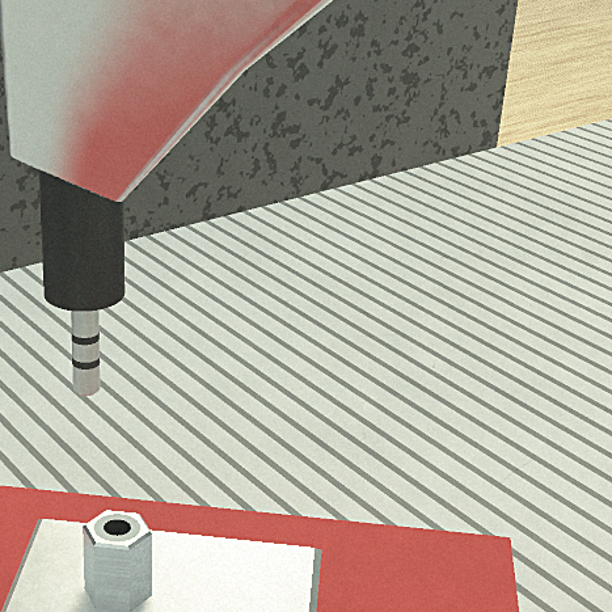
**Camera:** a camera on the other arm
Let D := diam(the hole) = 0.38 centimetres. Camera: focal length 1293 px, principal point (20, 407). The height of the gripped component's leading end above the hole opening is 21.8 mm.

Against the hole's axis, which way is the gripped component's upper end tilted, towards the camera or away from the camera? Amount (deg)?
0°

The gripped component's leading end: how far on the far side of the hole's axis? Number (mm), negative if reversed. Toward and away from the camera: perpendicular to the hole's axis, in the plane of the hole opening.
0.0

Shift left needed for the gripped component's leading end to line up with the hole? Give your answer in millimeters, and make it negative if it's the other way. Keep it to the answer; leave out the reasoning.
-3.7

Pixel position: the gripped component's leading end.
(86, 391)

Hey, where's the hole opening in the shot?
(117, 527)

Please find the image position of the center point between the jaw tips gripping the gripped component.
(83, 152)

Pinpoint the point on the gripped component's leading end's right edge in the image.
(96, 391)

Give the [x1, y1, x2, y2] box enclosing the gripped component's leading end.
[77, 386, 96, 396]

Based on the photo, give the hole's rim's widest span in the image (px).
28

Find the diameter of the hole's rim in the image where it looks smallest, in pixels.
16

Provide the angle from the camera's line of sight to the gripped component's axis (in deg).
60

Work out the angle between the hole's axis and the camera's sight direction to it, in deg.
54

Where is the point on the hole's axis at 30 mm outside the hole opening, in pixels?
(114, 334)

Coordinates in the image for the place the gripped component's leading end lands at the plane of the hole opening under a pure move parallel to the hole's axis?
(90, 527)

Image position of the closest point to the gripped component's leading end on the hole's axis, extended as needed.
(115, 390)

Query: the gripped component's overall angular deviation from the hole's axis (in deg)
0
